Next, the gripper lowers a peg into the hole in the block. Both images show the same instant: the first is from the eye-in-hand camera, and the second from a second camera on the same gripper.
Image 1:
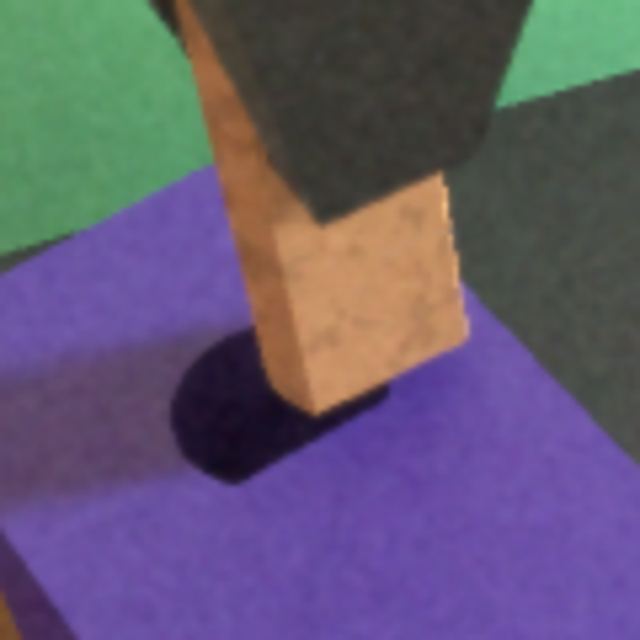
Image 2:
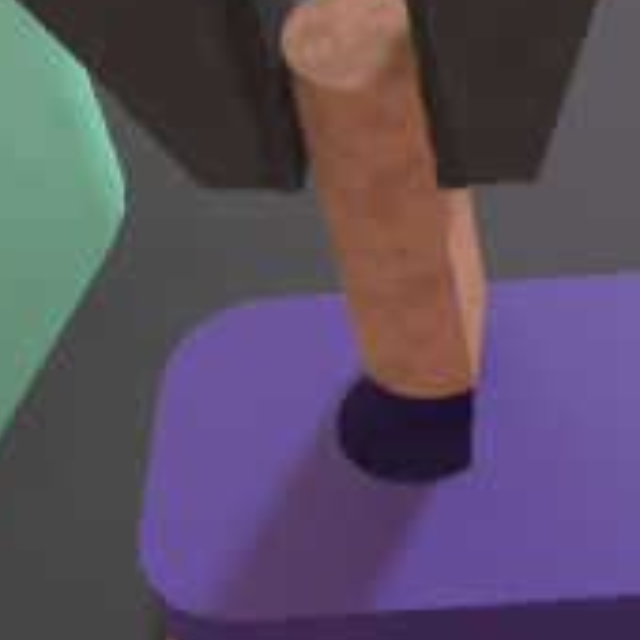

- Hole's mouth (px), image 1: [278, 401]
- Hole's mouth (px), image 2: [421, 416]
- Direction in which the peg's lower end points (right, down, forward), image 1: [0.05, 0.65, 0.76]

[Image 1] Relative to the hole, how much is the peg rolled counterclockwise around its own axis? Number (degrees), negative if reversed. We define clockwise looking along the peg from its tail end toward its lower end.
-4

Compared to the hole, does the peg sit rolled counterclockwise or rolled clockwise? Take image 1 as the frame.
Clockwise
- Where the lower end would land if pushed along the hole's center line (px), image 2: [440, 359]
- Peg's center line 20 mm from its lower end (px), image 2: [402, 171]
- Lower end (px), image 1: [364, 341]
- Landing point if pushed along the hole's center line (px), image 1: [370, 369]

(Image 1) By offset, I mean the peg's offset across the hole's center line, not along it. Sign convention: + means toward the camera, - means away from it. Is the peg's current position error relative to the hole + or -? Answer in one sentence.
The error is -.
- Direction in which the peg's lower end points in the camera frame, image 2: [0.05, 0.65, 0.76]
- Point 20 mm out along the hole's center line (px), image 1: [223, 193]
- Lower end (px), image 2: [436, 338]

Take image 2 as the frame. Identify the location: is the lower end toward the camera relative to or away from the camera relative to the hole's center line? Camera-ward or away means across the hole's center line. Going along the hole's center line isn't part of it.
Away

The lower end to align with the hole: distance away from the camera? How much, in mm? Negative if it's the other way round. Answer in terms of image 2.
-6.1
